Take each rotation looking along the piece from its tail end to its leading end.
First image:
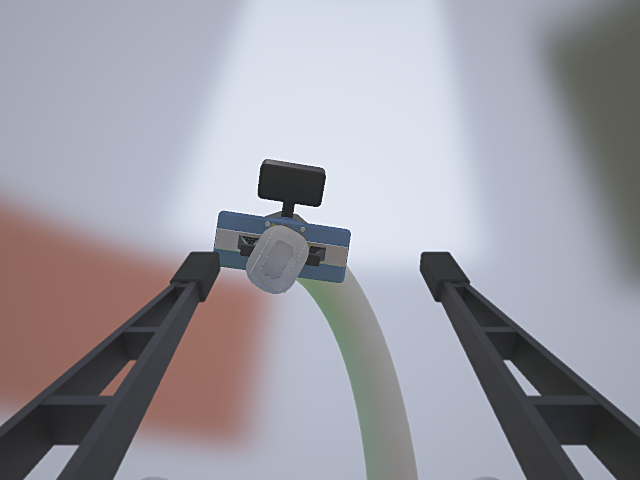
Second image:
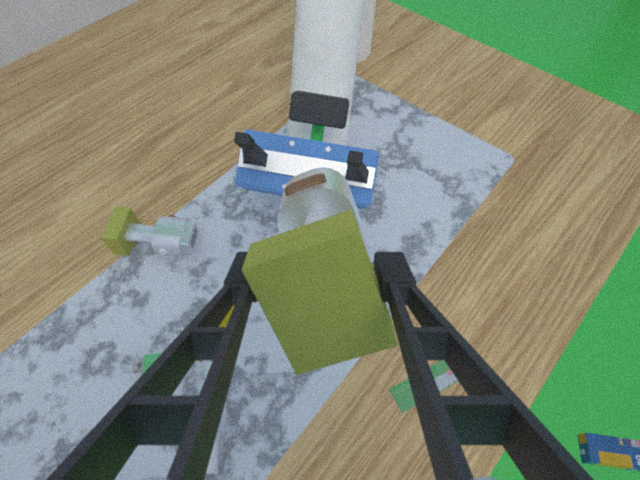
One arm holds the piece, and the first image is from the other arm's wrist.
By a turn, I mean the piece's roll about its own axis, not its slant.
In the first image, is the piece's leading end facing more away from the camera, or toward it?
toward

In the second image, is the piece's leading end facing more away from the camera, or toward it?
away

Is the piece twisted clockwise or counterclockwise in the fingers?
counterclockwise
